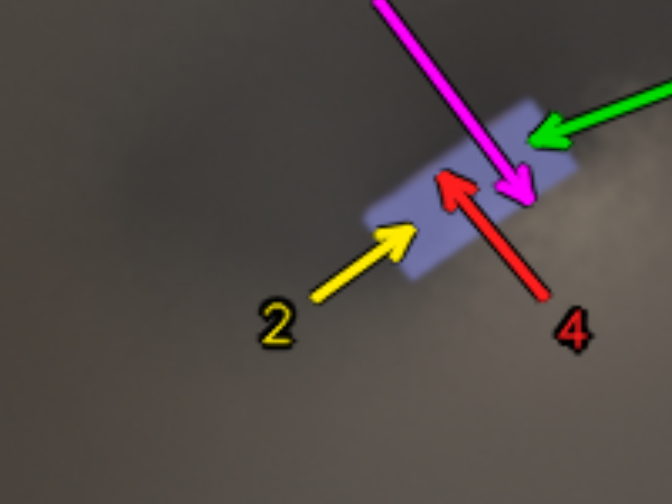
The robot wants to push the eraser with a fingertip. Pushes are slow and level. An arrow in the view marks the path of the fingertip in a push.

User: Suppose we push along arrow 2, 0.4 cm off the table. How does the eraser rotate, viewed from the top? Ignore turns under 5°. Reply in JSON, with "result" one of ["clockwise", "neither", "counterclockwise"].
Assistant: {"result": "neither"}
